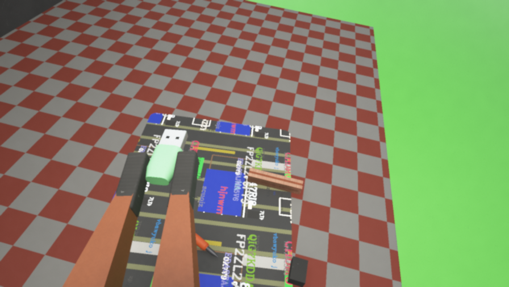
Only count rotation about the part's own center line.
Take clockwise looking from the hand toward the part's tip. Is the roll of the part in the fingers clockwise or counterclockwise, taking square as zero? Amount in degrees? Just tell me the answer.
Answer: 0°

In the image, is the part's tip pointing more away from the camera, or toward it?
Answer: away

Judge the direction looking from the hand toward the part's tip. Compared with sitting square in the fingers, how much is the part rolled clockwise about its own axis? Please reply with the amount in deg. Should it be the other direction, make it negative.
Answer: 0

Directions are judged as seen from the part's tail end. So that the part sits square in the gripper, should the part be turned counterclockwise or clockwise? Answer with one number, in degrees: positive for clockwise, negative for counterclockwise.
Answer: 0

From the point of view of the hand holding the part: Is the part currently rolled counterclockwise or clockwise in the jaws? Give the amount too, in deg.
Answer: 0°
